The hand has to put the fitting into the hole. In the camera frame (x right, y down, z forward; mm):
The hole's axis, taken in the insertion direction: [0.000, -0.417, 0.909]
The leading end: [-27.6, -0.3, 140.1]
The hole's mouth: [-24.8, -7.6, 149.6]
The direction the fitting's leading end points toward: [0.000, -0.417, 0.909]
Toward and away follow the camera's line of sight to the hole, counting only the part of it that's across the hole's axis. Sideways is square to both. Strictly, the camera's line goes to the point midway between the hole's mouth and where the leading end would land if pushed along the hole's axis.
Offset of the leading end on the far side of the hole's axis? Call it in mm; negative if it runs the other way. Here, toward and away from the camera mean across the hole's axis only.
3.6

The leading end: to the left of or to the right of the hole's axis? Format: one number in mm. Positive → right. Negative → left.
-1.4

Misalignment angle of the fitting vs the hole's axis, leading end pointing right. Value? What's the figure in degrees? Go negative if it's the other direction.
0
